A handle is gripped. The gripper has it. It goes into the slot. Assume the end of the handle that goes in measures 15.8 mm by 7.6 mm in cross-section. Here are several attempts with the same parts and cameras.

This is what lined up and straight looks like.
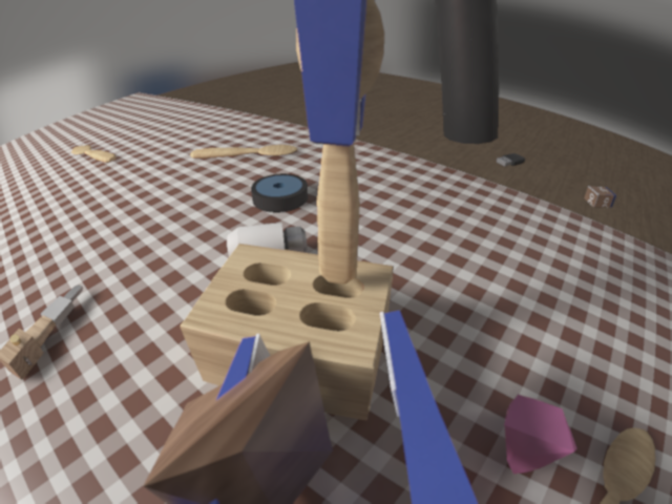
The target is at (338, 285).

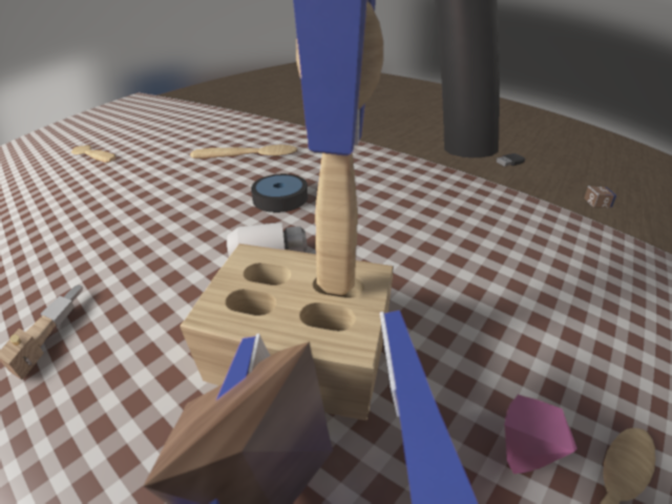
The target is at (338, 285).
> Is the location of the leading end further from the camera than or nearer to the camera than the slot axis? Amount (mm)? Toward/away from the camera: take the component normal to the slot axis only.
3 mm nearer
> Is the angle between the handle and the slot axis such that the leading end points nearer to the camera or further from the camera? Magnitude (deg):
2° nearer
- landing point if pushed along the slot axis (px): (335, 290)

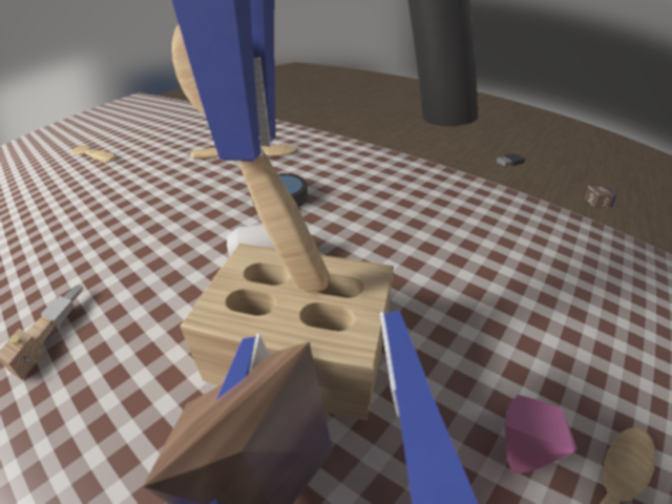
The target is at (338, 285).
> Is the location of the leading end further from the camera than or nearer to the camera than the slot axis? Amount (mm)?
4 mm nearer
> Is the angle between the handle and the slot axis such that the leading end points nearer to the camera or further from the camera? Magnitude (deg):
6° nearer
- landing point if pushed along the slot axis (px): (316, 292)

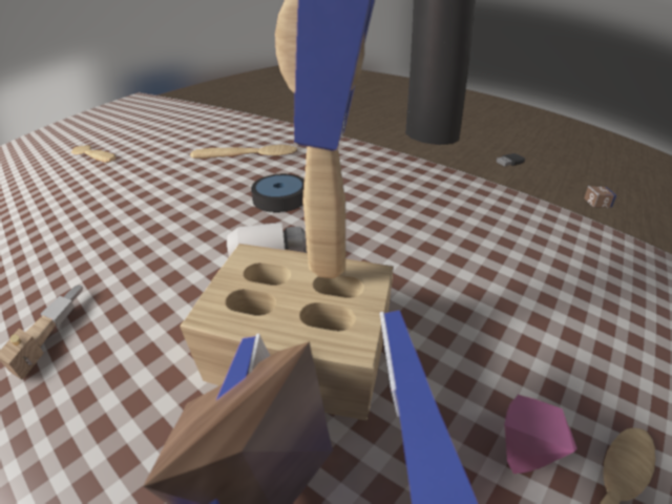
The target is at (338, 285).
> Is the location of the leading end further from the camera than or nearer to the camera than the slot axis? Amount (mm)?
4 mm further
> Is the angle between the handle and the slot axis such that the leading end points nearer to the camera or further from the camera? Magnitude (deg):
3° further
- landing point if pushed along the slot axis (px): (327, 279)

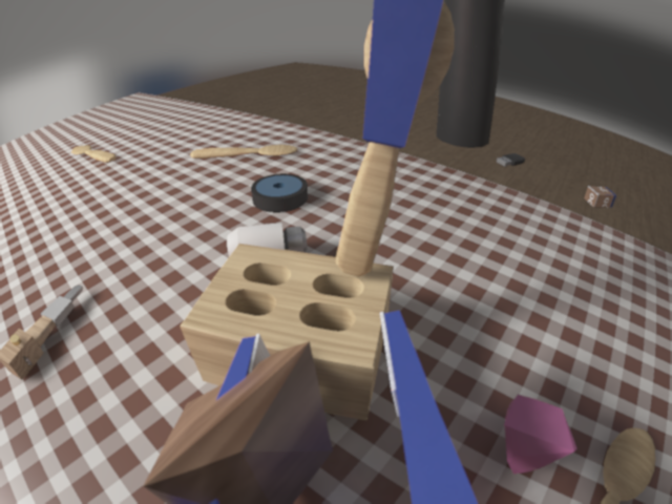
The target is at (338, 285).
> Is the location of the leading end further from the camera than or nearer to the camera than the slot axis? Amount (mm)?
5 mm further
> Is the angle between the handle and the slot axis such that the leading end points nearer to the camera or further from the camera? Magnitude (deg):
2° further
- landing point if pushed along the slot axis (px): (351, 277)

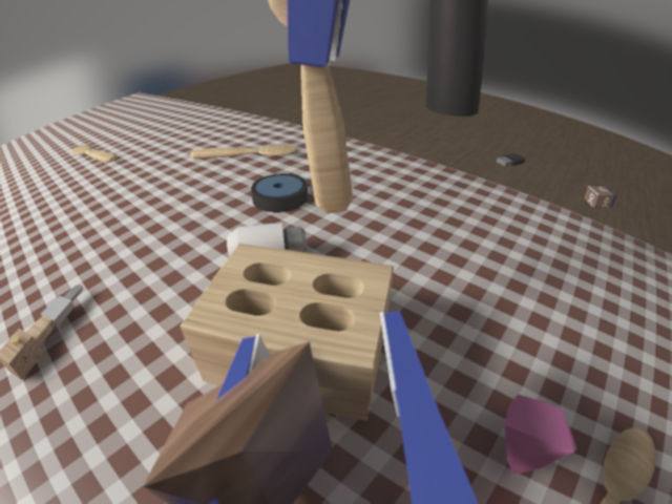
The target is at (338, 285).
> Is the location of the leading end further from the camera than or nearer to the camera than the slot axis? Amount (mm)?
18 mm further
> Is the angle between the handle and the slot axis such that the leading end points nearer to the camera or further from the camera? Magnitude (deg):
4° nearer
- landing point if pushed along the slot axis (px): (335, 259)

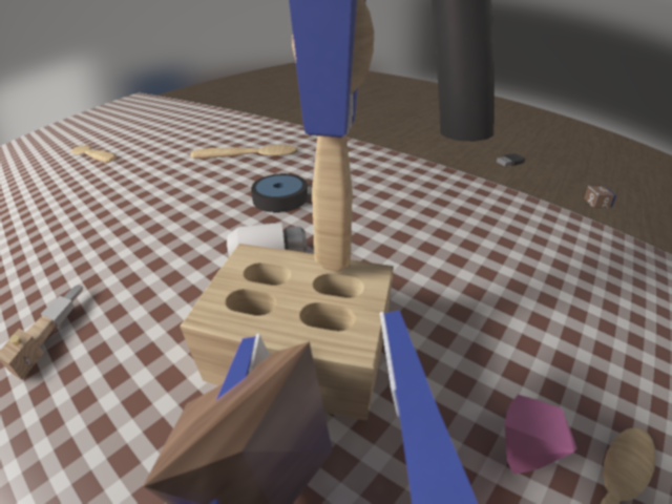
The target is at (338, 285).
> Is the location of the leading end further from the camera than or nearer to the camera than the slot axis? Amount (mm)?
8 mm further
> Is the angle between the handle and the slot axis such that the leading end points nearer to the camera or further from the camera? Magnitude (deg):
0°
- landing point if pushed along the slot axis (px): (332, 272)

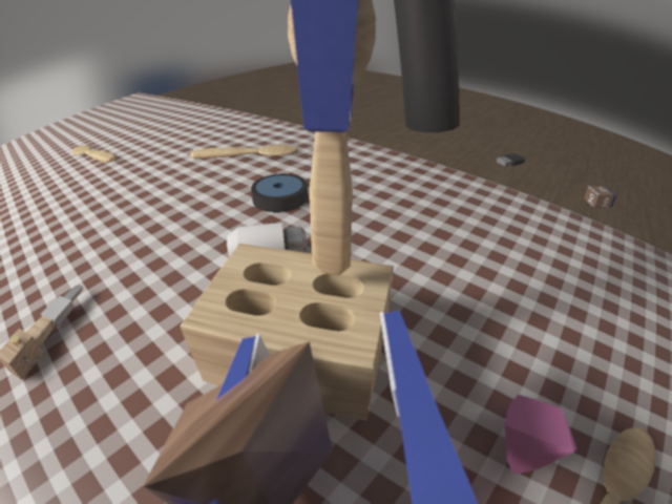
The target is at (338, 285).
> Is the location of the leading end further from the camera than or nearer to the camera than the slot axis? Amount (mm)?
1 mm further
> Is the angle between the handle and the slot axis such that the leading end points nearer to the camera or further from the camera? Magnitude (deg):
0°
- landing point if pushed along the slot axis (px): (331, 284)
